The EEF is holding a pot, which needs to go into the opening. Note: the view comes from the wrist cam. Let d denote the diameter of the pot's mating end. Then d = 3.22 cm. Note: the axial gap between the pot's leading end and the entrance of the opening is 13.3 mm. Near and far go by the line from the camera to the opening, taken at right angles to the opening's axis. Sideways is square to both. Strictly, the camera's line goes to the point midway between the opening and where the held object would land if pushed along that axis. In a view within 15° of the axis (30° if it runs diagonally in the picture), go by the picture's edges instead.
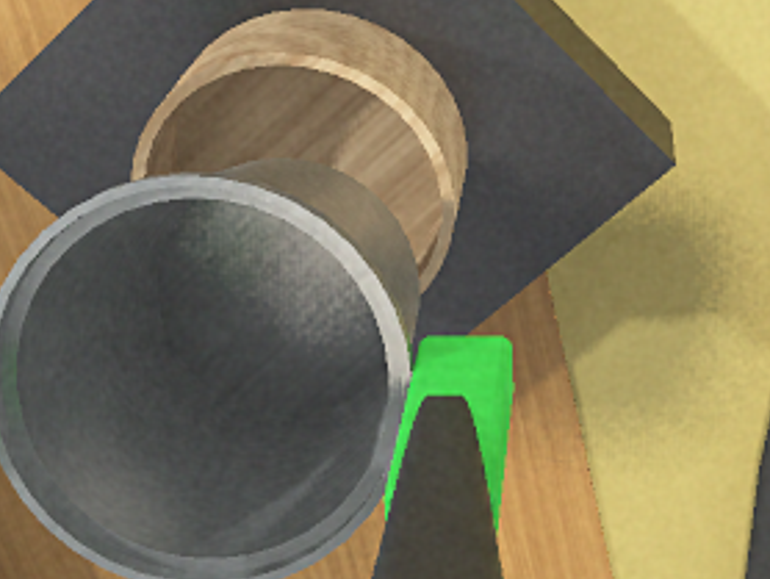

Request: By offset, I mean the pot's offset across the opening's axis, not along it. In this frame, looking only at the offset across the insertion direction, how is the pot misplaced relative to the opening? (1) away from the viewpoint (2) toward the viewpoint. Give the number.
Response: 1
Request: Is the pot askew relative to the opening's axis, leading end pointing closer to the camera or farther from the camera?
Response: Farther
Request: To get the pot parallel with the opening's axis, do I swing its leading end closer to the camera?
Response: Yes
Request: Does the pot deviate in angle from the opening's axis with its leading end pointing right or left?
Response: Right
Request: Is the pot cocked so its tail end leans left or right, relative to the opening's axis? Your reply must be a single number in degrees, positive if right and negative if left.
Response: -7
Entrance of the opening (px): (293,203)
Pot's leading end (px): (285,290)
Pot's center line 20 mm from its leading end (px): (239,340)
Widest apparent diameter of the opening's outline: 301 px
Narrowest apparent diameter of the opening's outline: 260 px
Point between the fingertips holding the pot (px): (216,365)
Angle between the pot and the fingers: 15°
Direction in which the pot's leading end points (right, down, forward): [0.01, -0.13, 0.99]
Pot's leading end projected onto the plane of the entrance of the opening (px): (308,237)
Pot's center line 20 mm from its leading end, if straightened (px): (244,386)
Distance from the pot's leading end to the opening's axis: 5.1 mm
